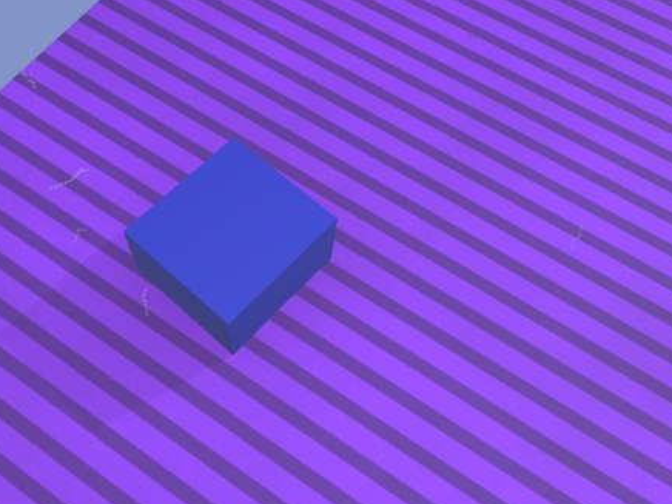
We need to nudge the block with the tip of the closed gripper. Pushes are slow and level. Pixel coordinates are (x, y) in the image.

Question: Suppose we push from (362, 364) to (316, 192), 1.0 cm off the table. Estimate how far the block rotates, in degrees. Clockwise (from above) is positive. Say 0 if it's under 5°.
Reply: -30
